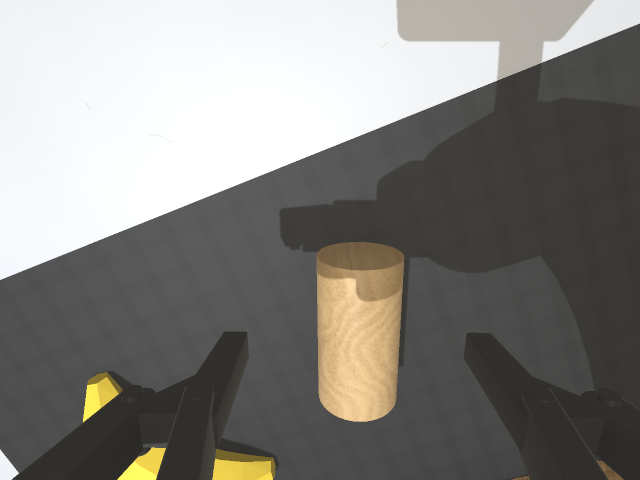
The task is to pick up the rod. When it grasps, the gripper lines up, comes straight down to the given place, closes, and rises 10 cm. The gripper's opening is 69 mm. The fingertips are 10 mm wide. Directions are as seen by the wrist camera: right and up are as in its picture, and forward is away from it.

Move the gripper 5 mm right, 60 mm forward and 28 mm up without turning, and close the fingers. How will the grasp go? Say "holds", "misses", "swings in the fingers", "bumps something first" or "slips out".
holds

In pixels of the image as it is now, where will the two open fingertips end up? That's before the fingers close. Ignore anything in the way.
(282, 251) and (426, 251)
